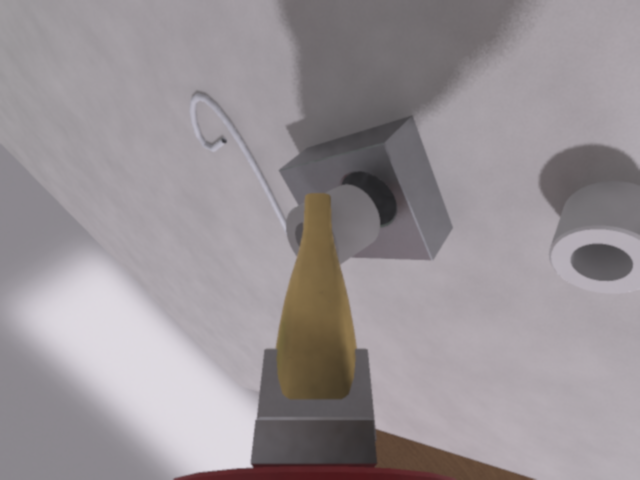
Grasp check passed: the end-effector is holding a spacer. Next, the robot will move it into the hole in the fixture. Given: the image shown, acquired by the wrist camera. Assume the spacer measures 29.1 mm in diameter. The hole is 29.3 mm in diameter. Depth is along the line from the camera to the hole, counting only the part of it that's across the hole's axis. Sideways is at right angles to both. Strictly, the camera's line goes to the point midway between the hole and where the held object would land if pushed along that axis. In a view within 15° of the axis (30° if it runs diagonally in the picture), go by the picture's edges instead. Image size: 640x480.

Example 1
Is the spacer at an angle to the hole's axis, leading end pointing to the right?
Yes
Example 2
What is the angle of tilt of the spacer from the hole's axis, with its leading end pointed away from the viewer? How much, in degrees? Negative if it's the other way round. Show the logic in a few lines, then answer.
Leading end at [352, 216]
10 mm back along its center line: [338, 224]
If it were straight, that would be at [340, 229]
The difference has a component of 1.4 px toward the viewer
At about 1.42 px/mm, that's 1.4 / 1.42 = 1.0 mm
Its back end leans asin(1.0 / 10) = 6° that way, so its leading end points away from the viewer
Answer: 6
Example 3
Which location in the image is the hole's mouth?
[366, 200]
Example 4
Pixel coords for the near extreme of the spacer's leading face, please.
[370, 198]
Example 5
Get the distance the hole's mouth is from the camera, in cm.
16.4 cm
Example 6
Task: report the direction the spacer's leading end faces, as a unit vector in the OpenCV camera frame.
[0.68, -0.40, 0.61]
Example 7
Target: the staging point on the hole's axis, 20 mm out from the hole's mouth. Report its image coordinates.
[343, 226]
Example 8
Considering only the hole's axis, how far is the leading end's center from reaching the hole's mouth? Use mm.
12.5 mm
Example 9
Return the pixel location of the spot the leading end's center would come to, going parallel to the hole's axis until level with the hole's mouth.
[366, 200]
